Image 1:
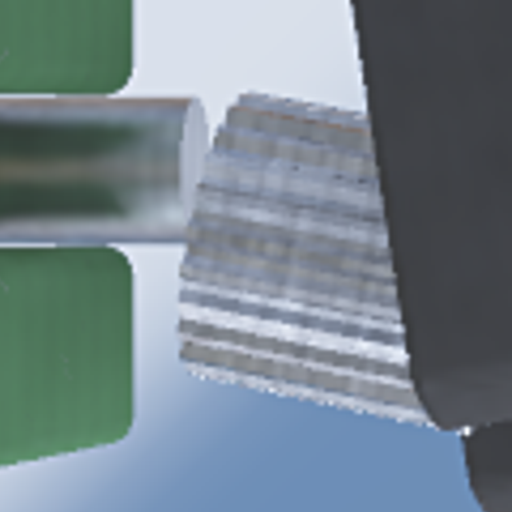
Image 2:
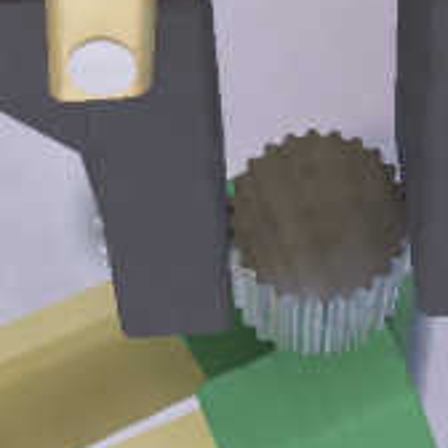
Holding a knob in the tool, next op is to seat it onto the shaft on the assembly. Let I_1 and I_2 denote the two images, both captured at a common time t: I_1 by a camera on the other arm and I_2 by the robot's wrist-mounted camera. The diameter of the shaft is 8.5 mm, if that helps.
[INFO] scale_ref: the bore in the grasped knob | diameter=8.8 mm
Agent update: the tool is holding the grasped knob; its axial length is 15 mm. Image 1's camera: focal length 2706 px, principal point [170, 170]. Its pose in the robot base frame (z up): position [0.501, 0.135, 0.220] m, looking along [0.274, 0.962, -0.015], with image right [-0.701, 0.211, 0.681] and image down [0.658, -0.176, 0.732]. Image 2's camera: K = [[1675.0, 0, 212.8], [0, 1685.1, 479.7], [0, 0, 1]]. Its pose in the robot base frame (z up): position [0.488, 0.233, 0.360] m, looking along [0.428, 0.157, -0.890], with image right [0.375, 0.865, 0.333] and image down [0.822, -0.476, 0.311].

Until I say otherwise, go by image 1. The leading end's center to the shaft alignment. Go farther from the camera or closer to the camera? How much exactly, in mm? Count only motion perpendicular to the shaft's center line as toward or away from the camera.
10.1 mm farther
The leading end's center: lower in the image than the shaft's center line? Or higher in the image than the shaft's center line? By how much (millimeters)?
3.4 mm lower
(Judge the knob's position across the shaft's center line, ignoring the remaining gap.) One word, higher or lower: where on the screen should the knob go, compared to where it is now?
higher
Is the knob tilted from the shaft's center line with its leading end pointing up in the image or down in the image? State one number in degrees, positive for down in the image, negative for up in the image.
-11
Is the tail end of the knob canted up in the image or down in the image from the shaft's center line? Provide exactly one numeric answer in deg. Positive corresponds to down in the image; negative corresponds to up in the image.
11
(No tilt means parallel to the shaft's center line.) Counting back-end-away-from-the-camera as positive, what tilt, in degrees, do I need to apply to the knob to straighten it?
3 degrees
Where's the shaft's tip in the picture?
[196, 170]
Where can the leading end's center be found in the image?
[221, 233]
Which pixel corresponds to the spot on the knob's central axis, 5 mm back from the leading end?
[312, 251]
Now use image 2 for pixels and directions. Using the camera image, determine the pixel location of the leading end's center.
[315, 277]
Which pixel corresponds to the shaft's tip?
[403, 233]
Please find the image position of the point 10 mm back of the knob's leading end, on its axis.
[317, 237]
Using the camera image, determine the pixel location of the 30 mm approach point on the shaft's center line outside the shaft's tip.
[421, 23]
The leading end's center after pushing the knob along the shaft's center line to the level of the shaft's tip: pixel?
[315, 297]
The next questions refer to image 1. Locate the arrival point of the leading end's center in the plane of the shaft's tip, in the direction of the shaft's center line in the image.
[157, 232]
